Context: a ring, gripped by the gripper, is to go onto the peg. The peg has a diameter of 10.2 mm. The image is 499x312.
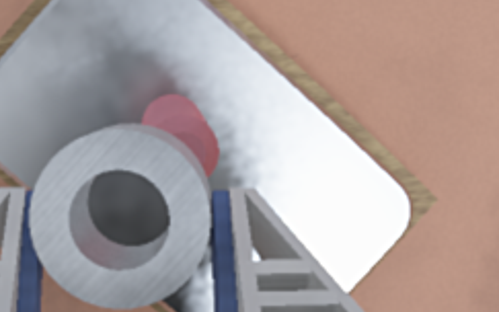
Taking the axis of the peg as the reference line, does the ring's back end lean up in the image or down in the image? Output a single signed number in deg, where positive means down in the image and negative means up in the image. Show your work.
Leading end at (131, 202)
10 mm back along its center line: (123, 214)
If it were straight, that would be at (132, 222)
The difference has a component of 7.9 px up in the image
At about 8.75 px/mm, that's 7.9 / 8.75 = 0.9 mm
Its back end leans asin(0.9 / 10) = 5° that way, so its leading end points down in the image
Answer: -5
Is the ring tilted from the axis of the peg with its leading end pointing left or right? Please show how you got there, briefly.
Leading end at (131, 202)
10 mm back along its center line: (123, 214)
If it were straight, that would be at (132, 222)
The difference has a component of 8.5 px left
At about 9.01 px/mm, that's 8.5 / 9.01 = 0.9 mm
Its back end leans asin(0.9 / 10) = 5° that way, so its leading end points right
Answer: right
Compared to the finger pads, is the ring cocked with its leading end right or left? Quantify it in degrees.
right, 5°
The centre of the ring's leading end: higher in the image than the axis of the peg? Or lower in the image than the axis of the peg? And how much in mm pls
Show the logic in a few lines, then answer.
Leading end at (131, 202), peg at (183, 154)
Gap along the axis ≈ 12.3 mm
Pushed straight on, it lands at (131, 182)
Its miss has a component of 28.5 px down in the image
Scale that way ≈ 7.31 px/mm
Offset = 28.5 / 7.31 = 3.9 mm
Answer: lower, 3.9 mm
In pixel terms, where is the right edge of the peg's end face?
(205, 154)
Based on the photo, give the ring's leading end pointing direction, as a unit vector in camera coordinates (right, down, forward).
[0.09, -0.05, 0.99]
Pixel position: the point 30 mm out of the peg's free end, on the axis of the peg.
(200, 202)
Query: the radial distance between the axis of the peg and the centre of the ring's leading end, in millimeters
8.0 mm
